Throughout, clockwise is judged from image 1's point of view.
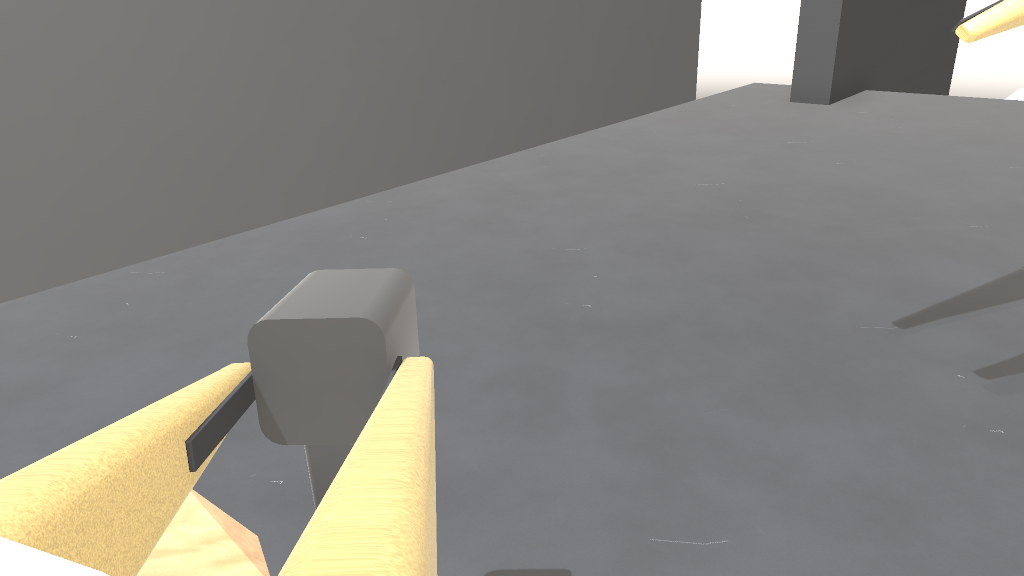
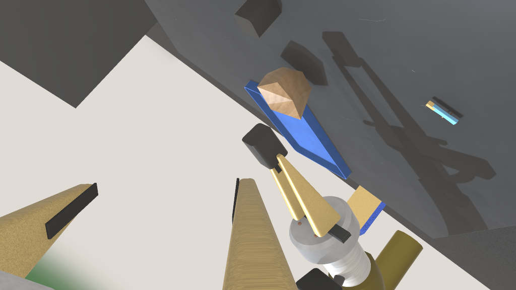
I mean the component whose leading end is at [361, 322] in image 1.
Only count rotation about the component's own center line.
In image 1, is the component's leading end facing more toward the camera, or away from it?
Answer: away
